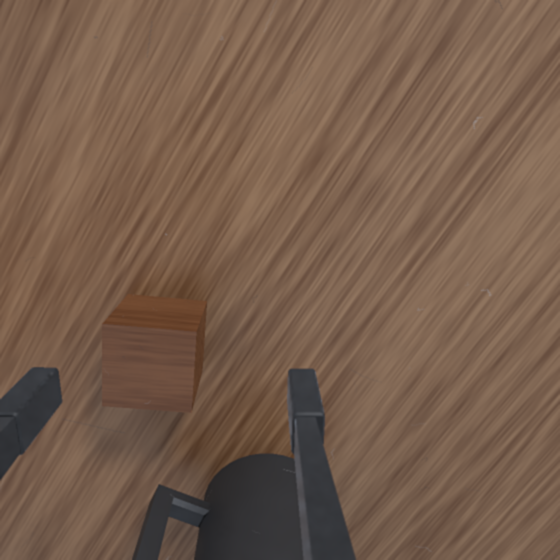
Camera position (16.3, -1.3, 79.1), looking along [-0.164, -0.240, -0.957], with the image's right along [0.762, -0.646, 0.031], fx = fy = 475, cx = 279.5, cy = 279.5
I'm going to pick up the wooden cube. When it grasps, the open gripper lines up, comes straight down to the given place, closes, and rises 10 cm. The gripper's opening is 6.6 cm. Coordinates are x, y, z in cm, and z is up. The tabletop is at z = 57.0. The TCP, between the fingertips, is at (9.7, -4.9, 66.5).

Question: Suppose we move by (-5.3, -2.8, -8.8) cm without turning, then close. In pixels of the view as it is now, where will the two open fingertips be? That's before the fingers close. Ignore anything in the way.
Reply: (102, 397) and (235, 397)

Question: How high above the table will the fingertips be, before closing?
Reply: 0.7 cm

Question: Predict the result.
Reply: The fingers miss it, and close on air.

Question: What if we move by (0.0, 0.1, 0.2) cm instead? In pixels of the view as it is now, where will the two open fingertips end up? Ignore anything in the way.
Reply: (56, 387) and (286, 388)

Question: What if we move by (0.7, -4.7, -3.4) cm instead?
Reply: (203, 413) and (375, 413)

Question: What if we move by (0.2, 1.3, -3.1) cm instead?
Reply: (75, 311) and (265, 313)

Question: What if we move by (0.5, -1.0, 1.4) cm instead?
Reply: (80, 424) and (326, 424)

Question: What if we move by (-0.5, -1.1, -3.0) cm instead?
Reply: (108, 372) and (291, 373)

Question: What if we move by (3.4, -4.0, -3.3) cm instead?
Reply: (245, 359) and (422, 360)

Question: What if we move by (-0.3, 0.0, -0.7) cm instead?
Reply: (65, 378) and (279, 379)
